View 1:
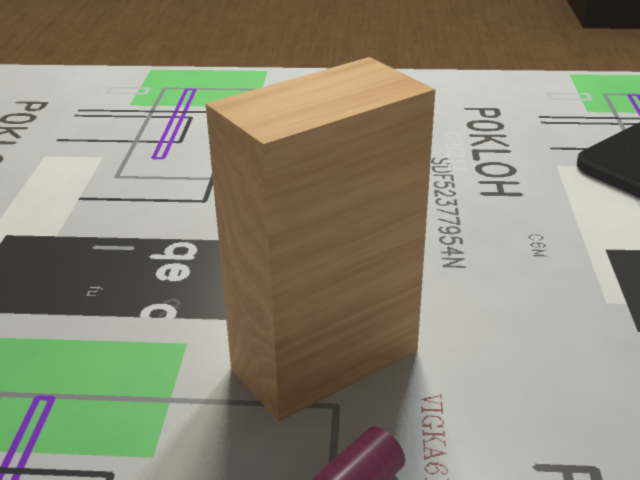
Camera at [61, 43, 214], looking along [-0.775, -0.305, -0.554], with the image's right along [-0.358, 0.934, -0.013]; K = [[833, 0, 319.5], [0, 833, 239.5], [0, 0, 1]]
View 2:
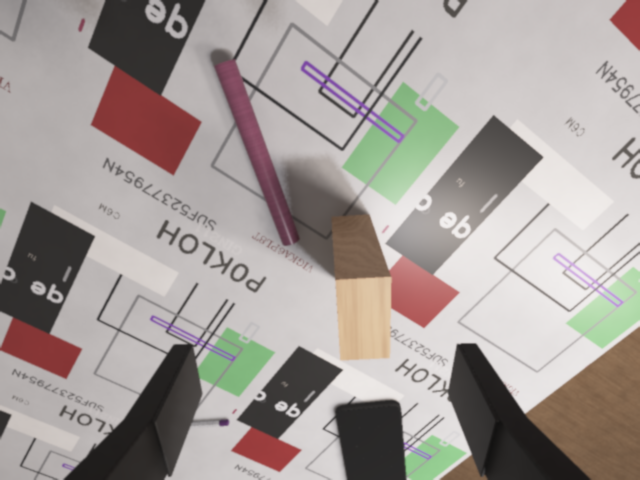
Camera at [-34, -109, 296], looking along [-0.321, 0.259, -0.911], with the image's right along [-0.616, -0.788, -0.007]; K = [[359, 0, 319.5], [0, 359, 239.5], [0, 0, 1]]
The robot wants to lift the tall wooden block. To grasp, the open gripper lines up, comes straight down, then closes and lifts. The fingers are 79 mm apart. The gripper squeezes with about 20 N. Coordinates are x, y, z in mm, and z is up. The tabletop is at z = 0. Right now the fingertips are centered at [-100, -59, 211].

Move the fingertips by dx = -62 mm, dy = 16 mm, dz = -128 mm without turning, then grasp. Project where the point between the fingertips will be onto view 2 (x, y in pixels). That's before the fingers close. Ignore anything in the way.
[360, 298]

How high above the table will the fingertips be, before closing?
83 mm

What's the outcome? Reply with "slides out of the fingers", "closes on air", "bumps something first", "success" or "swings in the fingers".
success

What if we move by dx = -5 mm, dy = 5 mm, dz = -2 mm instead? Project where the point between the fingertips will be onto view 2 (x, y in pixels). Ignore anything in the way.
[322, 380]

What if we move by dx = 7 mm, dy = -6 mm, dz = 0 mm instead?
[324, 346]
